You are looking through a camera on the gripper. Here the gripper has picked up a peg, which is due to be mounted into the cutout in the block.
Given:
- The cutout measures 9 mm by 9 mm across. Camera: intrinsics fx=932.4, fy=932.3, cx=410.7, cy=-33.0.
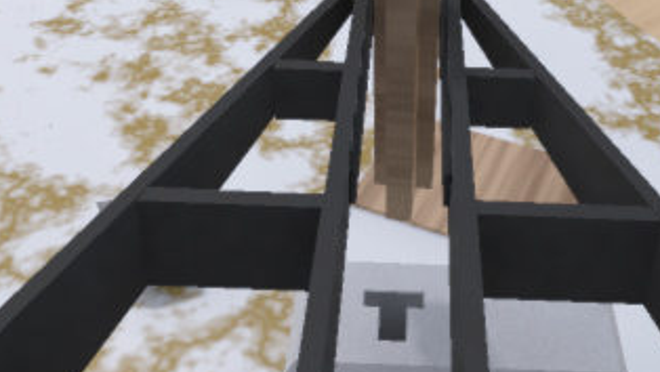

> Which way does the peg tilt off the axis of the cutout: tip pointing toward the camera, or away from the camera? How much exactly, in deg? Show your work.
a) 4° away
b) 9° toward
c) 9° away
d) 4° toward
If it were straight, the peg would be seen about 48° from end-on
It's seen about 39° from end-on
Its back end leans 48 - 39 = 9° toward the camera, so its tip points away from the camera
Answer: c
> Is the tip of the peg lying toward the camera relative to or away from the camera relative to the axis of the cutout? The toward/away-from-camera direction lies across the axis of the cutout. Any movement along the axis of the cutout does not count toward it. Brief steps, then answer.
Tip at (401, 198), cutout at (393, 315)
Gap along the axis ≈ 15.5 mm
Pushed straight in, it lands at (398, 275)
Its miss has a component of 40.0 px away from the camera
Scale that way ≈ 5.15 px/mm
Offset = 40.0 / 5.15 = 7.8 mm
Answer: Away
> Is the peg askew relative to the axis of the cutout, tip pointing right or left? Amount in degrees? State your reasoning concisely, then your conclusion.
Tip at (401, 198)
30 mm back along its center line: (404, 46)
If it were straight, that would be at (409, 25)
The difference has a component of 4.3 px left
At about 7.69 px/mm, that's 4.3 / 7.69 = 0.6 mm
Its back end leans asin(0.6 / 30) = 1° that way, so its tip points right
Answer: Right, 1°
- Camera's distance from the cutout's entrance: 14.7 cm
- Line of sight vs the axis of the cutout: 42°
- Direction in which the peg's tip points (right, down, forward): [-0.02, 0.80, 0.60]
